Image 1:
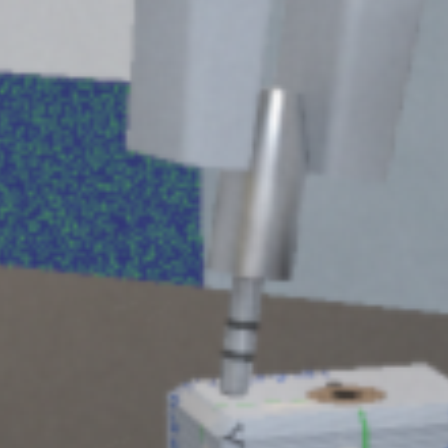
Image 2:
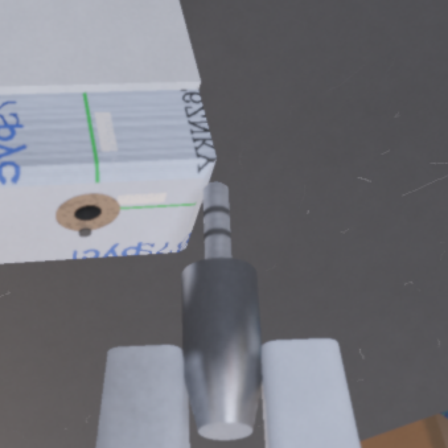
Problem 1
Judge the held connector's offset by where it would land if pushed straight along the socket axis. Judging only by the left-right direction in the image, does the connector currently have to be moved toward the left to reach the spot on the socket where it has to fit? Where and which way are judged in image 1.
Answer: No

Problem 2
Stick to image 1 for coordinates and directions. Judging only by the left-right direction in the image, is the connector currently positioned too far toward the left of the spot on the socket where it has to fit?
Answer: Yes

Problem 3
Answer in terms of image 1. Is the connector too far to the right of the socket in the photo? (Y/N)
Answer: N

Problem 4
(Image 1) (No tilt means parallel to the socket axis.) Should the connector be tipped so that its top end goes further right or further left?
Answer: left

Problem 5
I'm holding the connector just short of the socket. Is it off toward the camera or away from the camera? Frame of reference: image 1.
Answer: It's off toward the camera.

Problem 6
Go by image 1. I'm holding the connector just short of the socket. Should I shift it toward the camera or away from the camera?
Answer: I should shift it away from the camera.

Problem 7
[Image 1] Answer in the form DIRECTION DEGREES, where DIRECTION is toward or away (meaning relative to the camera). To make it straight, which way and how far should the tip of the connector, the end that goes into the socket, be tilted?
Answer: away 5.5

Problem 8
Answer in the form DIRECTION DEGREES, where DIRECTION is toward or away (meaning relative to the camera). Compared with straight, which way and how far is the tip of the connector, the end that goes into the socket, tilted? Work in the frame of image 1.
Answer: toward 5.5
